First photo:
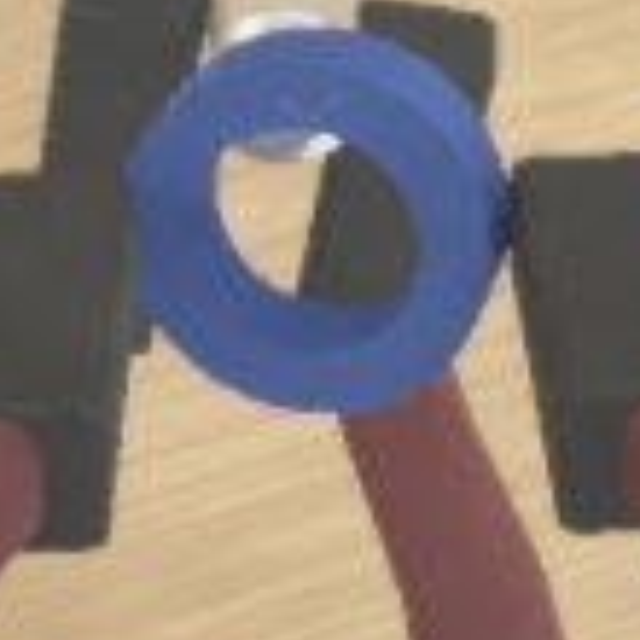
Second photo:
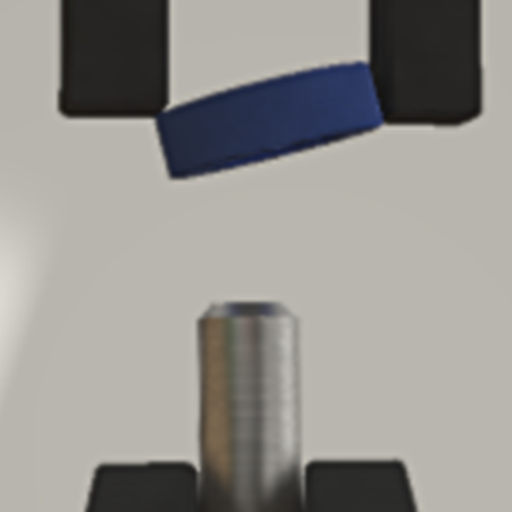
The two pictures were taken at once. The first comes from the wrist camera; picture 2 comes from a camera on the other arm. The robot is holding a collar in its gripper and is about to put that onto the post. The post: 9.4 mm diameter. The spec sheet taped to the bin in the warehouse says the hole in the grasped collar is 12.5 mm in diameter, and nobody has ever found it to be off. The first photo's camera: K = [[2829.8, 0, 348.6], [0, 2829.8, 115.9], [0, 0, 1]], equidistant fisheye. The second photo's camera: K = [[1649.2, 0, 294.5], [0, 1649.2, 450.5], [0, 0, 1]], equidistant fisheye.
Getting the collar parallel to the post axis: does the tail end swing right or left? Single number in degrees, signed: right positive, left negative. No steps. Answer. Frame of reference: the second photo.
14
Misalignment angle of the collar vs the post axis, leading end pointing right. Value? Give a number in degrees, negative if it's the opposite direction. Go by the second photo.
14
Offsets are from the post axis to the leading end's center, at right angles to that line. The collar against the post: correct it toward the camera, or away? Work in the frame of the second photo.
away
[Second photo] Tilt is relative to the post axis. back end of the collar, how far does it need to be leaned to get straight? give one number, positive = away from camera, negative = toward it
+6°
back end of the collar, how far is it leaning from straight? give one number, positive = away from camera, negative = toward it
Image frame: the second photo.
-6°
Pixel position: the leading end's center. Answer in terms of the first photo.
(329, 199)
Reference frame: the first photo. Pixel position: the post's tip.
(282, 95)
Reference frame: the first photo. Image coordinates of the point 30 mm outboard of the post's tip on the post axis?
(281, 292)
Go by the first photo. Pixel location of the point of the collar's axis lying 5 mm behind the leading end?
(306, 236)
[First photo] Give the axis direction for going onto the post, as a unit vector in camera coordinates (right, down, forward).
[-0.02, -0.32, 0.95]
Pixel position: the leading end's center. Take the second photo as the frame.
(276, 153)
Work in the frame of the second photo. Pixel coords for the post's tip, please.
(248, 304)
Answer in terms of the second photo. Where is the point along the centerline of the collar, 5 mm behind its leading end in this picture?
(263, 99)
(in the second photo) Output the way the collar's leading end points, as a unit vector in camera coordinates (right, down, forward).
[0.25, 0.96, 0.13]
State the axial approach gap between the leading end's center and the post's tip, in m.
0.013
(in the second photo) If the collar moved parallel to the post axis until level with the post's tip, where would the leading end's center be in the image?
(278, 303)
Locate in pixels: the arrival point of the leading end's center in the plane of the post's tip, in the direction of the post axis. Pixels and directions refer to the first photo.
(326, 117)
